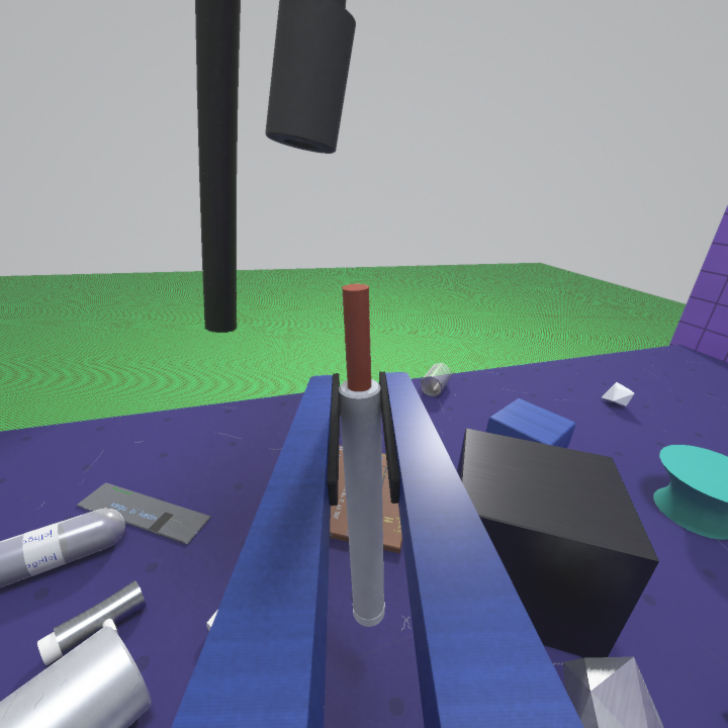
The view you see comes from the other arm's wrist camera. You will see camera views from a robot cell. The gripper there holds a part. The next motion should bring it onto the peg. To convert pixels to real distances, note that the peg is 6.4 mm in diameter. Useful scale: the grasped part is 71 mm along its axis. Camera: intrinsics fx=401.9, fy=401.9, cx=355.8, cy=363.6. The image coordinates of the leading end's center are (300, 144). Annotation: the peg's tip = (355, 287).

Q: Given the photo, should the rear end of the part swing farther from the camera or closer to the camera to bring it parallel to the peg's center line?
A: Closer
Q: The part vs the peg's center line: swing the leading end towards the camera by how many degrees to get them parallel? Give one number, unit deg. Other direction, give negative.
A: -5
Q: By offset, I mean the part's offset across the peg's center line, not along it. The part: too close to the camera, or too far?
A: Too close
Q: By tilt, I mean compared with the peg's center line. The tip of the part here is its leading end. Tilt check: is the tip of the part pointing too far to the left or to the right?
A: left
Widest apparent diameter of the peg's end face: 27 px
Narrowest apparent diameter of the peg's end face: 7 px
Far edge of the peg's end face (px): (354, 283)
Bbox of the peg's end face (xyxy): [342, 283, 368, 290]
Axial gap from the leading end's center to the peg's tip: 30.0 mm
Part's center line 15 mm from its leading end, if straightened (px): (292, 51)
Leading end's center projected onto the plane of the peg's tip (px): (313, 291)
